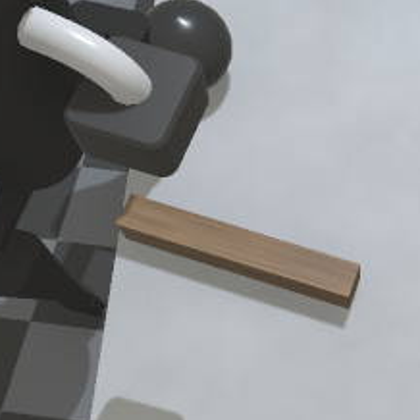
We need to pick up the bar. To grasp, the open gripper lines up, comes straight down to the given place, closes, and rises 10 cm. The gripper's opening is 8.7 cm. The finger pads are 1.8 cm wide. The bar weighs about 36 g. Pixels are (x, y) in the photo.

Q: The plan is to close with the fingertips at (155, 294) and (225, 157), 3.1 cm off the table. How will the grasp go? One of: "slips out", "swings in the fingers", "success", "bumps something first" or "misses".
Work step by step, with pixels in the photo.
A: Way in: clear.
Between the pads: nothing. They close 0.9 cm short of it.
Answer: misses
